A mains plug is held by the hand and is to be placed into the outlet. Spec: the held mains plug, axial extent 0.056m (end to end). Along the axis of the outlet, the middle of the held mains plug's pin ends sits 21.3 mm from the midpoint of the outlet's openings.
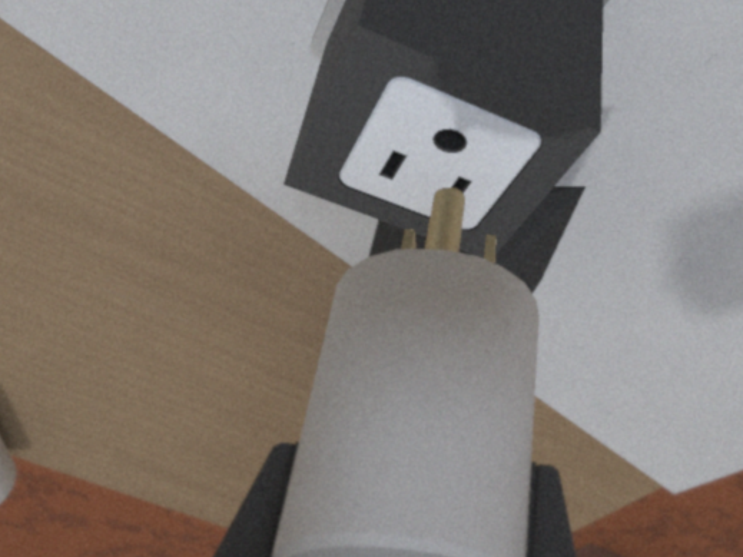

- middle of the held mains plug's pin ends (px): (450, 222)
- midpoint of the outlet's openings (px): (436, 161)
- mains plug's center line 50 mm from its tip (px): (404, 536)
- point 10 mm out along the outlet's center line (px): (429, 204)
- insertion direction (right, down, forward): [0.08, -0.80, 0.60]
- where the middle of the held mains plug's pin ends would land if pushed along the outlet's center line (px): (464, 124)
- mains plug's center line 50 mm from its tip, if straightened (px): (403, 542)

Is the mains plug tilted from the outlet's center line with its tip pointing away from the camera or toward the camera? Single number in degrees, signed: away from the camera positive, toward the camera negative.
2

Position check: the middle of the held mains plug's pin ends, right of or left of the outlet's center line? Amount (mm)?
right, 4 mm

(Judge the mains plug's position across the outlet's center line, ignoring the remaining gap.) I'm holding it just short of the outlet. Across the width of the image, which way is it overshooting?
To the right.

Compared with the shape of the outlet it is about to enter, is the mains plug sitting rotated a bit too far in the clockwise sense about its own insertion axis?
No

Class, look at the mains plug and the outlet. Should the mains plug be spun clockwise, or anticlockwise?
clockwise

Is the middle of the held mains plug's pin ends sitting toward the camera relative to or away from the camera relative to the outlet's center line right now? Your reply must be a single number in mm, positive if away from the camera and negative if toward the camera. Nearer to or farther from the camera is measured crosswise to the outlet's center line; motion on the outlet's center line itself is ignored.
-10
